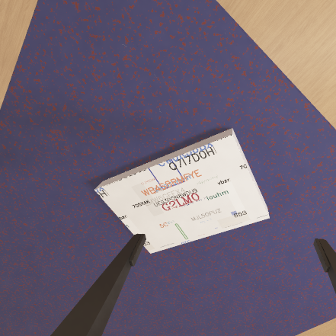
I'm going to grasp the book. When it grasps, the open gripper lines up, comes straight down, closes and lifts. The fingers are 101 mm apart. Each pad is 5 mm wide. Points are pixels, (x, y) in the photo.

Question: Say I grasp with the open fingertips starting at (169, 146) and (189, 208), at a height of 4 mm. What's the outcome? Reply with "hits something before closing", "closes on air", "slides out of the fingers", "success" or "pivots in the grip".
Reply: hits something before closing
